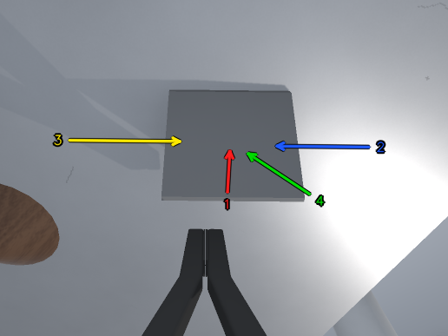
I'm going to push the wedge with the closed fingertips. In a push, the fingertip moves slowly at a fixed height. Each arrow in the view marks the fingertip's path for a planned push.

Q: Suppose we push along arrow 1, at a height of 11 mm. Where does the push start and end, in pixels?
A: From (227, 192) to (229, 151)

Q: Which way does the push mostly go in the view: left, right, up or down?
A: up

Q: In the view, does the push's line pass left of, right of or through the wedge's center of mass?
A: Through it

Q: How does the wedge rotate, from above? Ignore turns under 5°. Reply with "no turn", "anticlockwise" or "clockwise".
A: no turn
